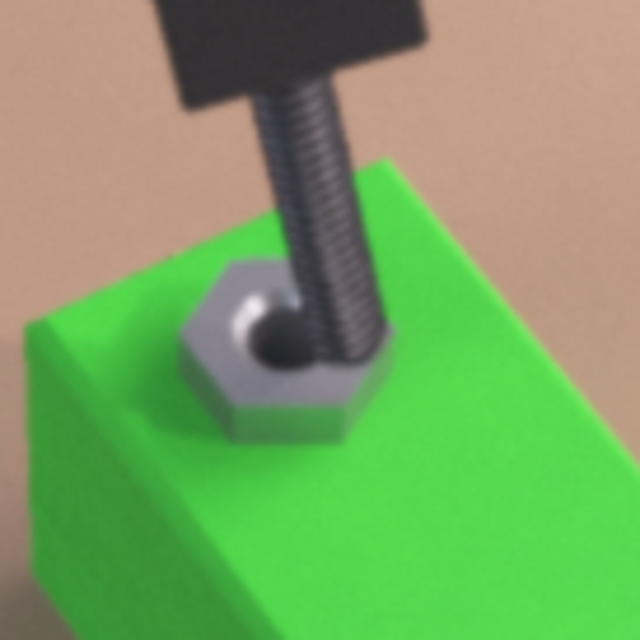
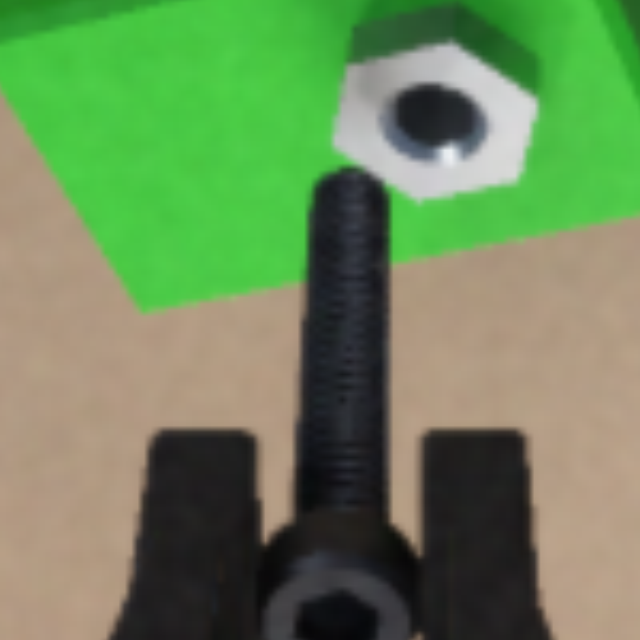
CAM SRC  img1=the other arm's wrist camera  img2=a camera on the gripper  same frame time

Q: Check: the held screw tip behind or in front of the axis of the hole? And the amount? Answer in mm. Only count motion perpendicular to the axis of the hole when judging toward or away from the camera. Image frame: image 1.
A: 4.6 mm in front
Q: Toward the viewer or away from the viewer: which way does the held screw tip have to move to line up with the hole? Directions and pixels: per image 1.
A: away
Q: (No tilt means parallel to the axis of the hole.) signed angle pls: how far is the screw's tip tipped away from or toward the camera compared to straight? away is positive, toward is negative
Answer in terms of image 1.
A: -3°
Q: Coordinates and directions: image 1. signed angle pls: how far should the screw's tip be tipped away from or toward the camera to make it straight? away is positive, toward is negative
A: +3°
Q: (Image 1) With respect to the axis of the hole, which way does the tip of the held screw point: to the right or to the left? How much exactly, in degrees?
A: 12° right
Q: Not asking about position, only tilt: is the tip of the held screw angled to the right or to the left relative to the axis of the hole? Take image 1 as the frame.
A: right
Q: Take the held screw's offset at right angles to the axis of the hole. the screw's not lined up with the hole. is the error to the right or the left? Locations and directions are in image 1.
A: to the right
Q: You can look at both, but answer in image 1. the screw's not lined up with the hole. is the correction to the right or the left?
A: to the left
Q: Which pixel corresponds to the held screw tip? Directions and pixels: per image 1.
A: (350, 341)
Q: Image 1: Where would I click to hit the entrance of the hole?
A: (287, 331)
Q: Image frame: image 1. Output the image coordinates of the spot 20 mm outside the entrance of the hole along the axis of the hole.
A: (298, 141)
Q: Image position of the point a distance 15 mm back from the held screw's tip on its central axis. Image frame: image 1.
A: (314, 190)
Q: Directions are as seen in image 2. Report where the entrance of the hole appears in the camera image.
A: (433, 124)
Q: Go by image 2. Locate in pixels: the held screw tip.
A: (349, 198)
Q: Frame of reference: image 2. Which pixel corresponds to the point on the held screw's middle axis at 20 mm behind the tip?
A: (344, 373)
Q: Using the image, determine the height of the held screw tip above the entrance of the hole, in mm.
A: 4.8
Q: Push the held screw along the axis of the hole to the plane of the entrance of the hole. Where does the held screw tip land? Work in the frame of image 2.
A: (357, 152)
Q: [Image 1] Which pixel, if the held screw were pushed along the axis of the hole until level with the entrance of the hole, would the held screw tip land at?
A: (347, 384)
